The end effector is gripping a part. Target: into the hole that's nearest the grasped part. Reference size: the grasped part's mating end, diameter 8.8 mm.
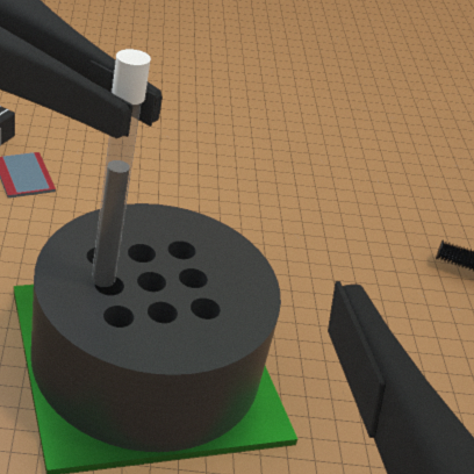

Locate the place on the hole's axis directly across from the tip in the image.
[109, 284]

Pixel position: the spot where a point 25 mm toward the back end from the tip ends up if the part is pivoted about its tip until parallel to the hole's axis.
[108, 227]

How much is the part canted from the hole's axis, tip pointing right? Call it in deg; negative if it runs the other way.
-1

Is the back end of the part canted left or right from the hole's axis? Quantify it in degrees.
1° right

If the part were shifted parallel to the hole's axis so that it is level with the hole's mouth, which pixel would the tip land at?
[103, 280]

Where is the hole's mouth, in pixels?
[109, 285]

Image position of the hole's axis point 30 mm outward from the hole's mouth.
[116, 221]

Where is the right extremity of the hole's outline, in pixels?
[124, 286]

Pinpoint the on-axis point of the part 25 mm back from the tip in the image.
[110, 225]

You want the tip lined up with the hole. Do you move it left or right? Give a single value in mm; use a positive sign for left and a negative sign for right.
-2.5

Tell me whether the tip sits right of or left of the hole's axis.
Left

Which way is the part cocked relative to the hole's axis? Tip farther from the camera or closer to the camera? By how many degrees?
3° closer

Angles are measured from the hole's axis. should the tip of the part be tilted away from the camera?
yes

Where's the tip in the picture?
[103, 280]

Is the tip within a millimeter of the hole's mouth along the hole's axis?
Yes

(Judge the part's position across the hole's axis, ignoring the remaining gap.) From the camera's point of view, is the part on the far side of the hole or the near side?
The far side

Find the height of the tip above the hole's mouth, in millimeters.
0.4

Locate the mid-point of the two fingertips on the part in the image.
[142, 116]

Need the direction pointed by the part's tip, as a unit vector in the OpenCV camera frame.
[-0.10, 0.81, 0.58]

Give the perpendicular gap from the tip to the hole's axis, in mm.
3.2
